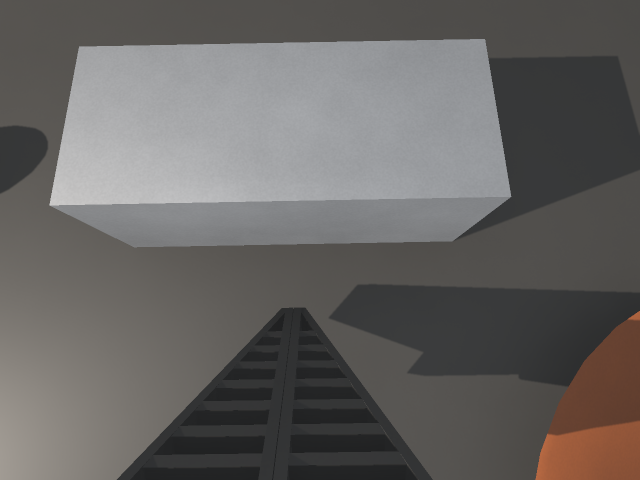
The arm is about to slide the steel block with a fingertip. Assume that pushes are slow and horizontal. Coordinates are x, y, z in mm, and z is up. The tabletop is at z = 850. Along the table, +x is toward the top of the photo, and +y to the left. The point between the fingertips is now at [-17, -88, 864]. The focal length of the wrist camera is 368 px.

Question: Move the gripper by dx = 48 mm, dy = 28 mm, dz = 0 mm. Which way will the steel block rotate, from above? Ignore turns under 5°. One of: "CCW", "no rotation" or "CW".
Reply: CW

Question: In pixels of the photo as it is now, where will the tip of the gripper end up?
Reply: [227, 198]

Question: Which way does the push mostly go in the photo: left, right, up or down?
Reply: up
